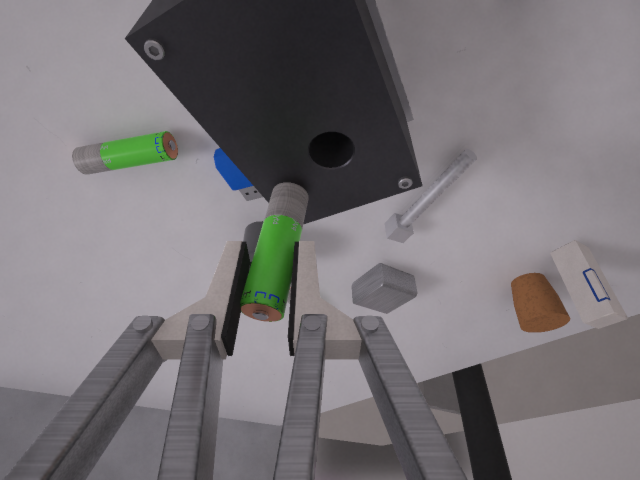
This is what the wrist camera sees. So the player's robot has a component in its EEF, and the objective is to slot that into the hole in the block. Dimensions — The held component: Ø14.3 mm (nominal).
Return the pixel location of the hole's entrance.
[331, 151]

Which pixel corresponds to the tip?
[290, 194]

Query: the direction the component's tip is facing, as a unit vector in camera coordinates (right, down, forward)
[0.14, -0.81, 0.57]

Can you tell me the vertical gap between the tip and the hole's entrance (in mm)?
1.1 mm

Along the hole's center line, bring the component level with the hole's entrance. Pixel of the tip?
[290, 192]

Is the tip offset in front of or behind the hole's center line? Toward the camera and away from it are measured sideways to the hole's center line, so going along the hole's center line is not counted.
behind

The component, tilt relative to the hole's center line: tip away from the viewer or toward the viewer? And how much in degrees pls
toward, 2°

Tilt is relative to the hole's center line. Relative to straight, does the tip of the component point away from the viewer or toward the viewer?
toward

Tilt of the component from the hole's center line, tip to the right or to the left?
right
